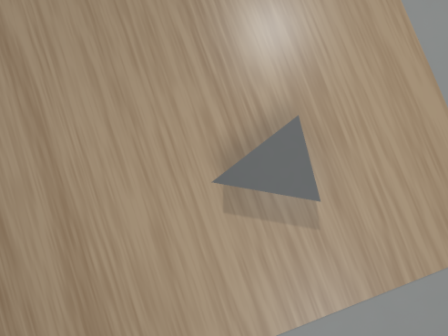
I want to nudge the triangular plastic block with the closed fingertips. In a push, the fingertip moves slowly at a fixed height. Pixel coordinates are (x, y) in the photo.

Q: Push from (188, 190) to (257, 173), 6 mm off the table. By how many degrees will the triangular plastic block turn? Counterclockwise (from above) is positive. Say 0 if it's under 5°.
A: 0
